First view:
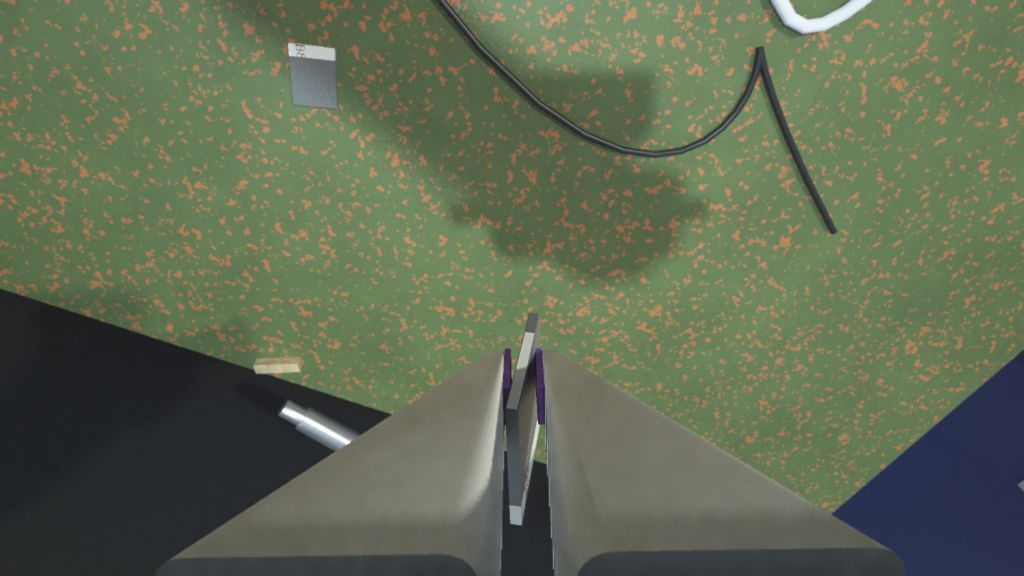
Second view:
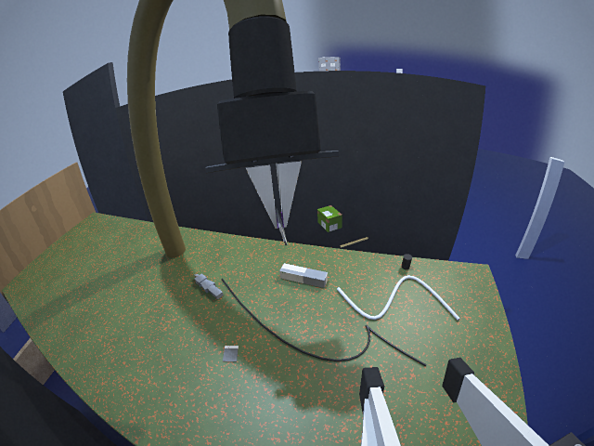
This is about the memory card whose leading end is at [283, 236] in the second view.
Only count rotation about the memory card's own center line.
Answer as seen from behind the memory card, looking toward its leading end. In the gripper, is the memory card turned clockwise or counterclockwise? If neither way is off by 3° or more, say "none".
clockwise

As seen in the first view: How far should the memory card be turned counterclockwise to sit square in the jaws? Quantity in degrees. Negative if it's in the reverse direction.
+10

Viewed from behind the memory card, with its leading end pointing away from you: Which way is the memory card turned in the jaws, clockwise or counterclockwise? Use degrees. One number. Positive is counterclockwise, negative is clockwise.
-10

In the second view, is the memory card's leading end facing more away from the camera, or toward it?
toward

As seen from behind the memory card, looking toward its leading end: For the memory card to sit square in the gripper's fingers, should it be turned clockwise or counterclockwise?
counterclockwise
